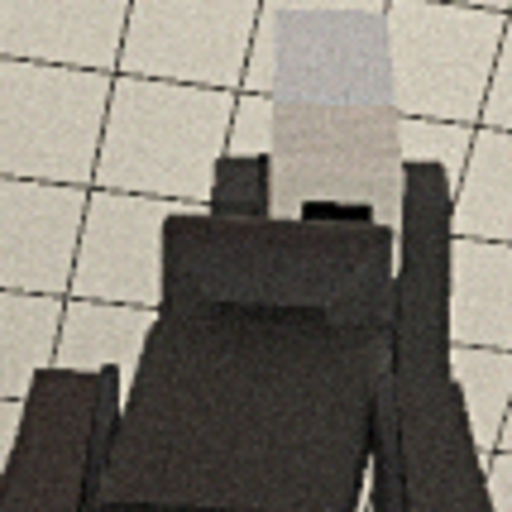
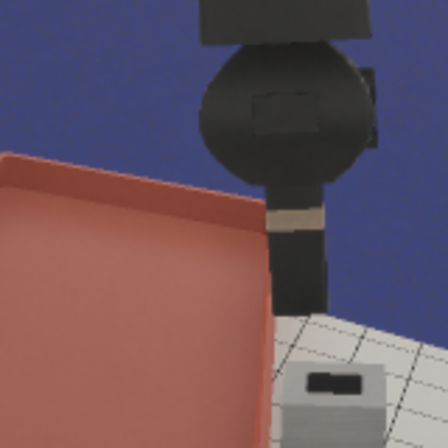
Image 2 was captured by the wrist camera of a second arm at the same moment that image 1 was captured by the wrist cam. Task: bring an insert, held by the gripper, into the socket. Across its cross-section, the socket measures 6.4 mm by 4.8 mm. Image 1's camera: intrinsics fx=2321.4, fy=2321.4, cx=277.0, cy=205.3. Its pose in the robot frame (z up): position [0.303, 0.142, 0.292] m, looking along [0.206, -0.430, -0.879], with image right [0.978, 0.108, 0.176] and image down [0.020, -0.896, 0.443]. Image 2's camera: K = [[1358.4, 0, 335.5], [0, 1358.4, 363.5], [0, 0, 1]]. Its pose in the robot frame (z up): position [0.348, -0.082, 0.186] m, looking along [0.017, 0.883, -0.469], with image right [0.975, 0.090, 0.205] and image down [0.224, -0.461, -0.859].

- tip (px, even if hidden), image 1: [292, 261]
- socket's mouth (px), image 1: [336, 226]
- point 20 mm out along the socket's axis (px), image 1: [340, 337]
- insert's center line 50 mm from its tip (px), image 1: [241, 453]
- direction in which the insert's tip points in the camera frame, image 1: [0.07, -0.22, 0.97]
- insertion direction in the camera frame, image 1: [0.00, -0.44, 0.90]
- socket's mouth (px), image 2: [334, 383]
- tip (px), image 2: [300, 311]
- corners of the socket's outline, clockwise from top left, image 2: [306, 372], [363, 374], [363, 395], [305, 393]
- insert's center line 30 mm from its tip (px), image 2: [285, 31]
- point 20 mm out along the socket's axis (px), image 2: [339, 218]
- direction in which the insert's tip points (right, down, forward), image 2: [0.05, 0.96, 0.26]
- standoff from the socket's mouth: 8.5 mm
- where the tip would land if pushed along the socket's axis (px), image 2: [299, 379]
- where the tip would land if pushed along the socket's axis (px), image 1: [292, 216]
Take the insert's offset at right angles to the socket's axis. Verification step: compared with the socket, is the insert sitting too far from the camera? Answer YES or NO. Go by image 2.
YES
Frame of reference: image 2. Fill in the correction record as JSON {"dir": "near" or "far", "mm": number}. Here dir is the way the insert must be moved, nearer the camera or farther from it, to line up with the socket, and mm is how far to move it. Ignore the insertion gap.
{"dir": "near", "mm": 0.9}
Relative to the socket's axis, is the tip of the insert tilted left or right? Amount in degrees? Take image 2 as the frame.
right, 4°
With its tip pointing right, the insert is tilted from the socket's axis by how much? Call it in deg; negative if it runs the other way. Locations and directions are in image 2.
+4
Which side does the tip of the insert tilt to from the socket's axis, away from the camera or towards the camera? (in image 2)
towards
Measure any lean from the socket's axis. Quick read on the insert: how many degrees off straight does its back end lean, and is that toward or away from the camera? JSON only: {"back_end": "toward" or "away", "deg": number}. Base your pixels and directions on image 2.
{"back_end": "away", "deg": 13}
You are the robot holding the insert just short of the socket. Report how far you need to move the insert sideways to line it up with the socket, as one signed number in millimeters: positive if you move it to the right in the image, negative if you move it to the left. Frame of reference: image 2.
+3.9 mm
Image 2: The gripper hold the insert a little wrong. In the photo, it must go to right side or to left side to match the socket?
Right side
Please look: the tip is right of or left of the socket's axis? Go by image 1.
left
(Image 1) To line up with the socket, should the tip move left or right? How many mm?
right, 3.9 mm
